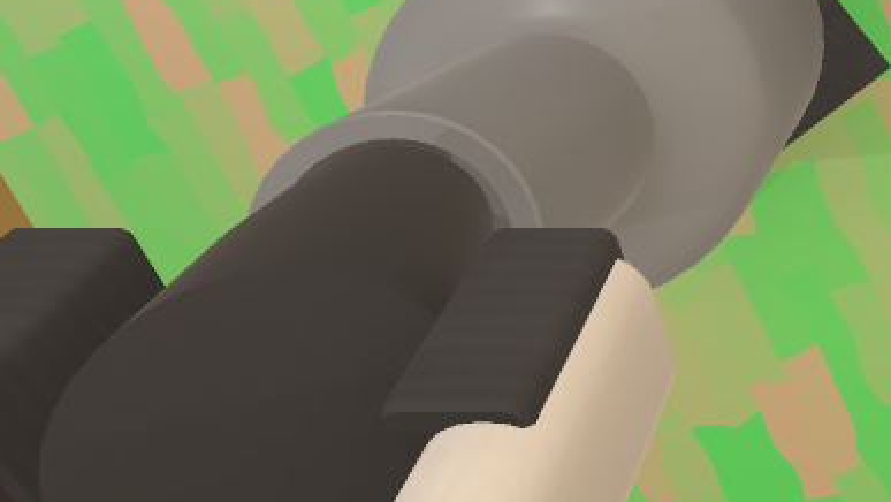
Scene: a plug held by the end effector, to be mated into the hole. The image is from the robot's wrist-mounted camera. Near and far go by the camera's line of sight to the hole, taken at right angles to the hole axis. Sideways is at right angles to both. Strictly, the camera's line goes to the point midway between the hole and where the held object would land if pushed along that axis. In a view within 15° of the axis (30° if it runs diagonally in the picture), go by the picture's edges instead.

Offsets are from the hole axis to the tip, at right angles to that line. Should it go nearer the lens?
No
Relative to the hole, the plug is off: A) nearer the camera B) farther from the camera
A
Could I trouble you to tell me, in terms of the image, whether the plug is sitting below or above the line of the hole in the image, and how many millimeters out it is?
Above, 1 mm
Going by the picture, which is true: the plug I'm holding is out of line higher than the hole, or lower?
higher
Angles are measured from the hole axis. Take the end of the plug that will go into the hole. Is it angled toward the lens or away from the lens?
Away from the lens
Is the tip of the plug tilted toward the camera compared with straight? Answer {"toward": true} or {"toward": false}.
{"toward": false}
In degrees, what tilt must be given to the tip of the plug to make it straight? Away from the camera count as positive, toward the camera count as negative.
-14°
